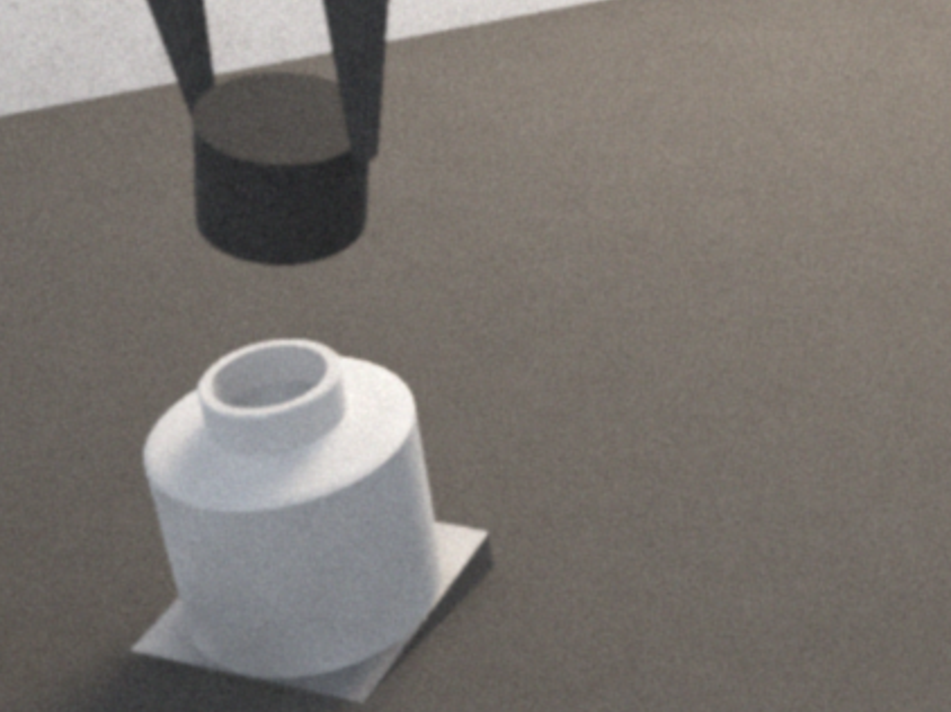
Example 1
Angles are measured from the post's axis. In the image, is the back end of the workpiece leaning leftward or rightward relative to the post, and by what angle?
Rightward, 9°

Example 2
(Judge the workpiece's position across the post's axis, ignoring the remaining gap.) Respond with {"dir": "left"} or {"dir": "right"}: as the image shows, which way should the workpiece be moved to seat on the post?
{"dir": "left"}

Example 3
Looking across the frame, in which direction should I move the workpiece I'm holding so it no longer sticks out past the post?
To the left.

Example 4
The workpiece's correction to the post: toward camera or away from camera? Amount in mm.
Toward camera, 10.7 mm.

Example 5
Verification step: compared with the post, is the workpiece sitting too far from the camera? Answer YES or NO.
YES

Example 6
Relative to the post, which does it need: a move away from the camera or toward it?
toward

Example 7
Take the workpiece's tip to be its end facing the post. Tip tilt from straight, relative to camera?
10° away from the camera.

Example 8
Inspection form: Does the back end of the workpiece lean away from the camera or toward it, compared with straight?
The back end leans 10° toward the camera.

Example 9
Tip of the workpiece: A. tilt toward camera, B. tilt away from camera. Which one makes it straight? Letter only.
A
